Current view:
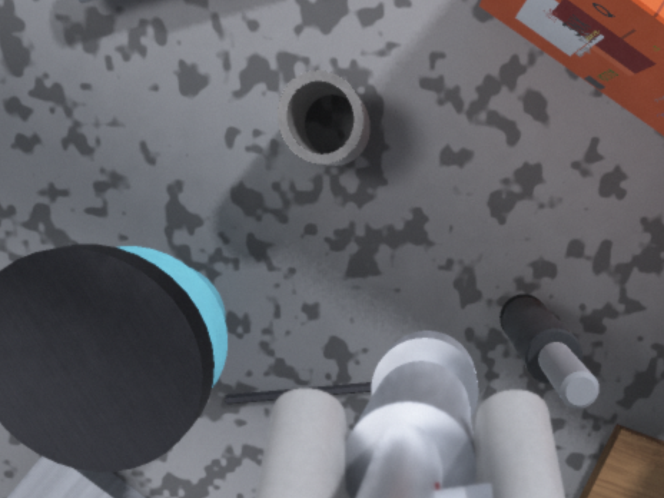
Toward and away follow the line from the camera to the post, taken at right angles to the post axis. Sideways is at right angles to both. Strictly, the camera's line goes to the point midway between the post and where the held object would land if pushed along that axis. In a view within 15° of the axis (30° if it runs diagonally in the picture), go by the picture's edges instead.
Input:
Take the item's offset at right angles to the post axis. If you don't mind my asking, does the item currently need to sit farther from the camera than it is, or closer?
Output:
farther
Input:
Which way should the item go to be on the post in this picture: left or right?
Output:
right
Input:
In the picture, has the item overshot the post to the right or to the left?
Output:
It has overshot to the left.
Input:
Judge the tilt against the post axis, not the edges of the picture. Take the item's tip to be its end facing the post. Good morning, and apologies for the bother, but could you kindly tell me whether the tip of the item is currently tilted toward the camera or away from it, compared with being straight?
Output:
Away
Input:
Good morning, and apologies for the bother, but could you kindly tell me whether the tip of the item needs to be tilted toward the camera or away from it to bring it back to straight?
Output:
Toward
